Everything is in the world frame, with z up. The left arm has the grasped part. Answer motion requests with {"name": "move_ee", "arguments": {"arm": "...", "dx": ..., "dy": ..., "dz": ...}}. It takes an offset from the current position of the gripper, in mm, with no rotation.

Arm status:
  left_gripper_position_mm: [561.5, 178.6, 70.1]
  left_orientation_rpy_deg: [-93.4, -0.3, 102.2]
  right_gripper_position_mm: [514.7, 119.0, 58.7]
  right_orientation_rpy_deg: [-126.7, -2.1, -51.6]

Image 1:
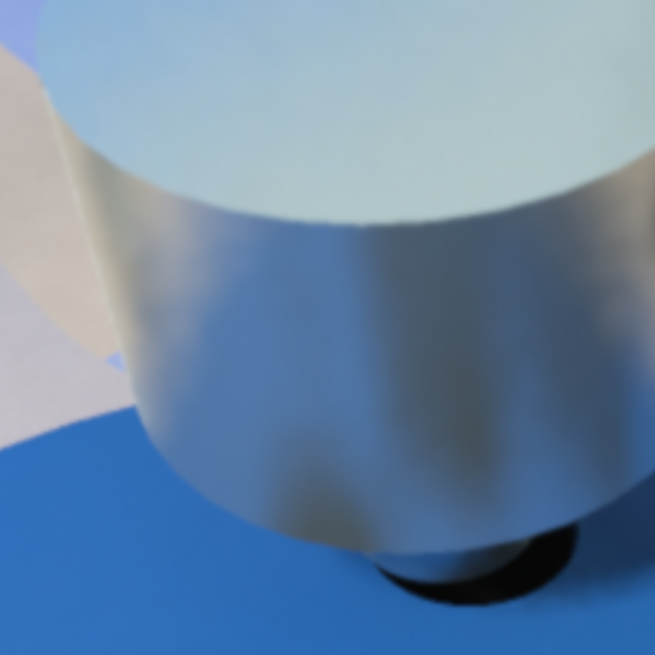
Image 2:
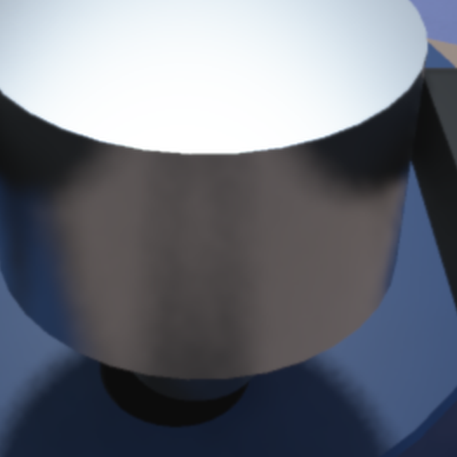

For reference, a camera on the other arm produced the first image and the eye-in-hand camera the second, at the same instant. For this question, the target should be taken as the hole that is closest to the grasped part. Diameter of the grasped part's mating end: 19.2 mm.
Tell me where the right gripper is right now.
[514.7, 119.0, 58.7]
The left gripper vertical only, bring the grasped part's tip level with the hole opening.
{"name": "move_ee", "arguments": {"arm": "left", "dx": 0.0, "dy": 0.0, "dz": -2.0}}
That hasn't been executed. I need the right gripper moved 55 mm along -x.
{"name": "move_ee", "arguments": {"arm": "right", "dx": -55.0, "dy": 0.0, "dz": 0.0}}
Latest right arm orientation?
[-126.7, -2.1, -51.6]
